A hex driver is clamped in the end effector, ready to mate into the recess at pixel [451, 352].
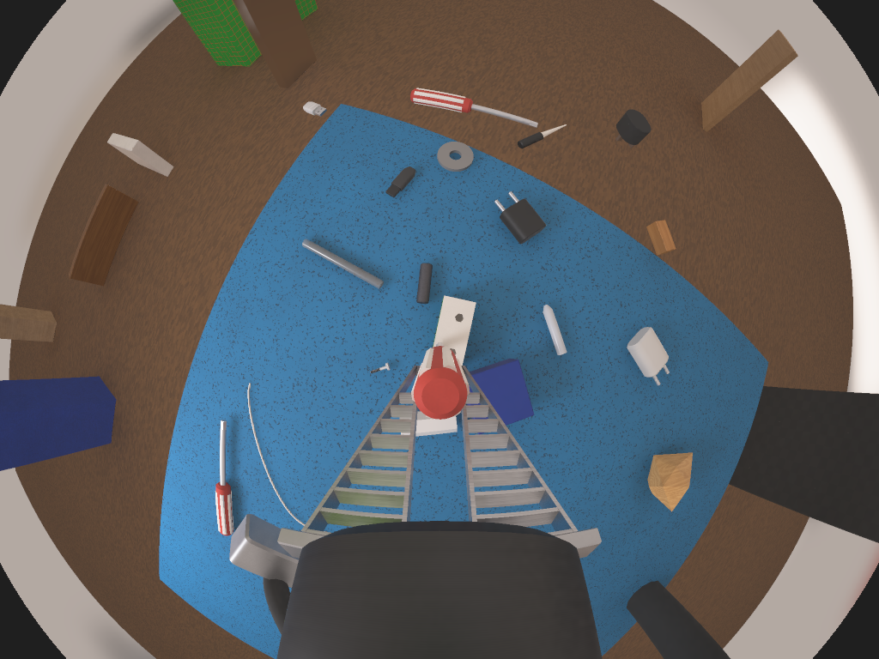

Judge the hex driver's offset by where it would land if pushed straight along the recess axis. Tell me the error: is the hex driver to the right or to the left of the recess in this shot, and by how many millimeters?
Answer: To the left, 10.1 millimeters

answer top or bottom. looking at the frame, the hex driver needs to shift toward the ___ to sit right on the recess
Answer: bottom

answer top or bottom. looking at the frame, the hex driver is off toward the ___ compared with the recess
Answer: top

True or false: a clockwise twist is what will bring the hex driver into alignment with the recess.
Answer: True

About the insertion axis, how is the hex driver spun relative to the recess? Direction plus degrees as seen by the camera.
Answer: CCW 12°
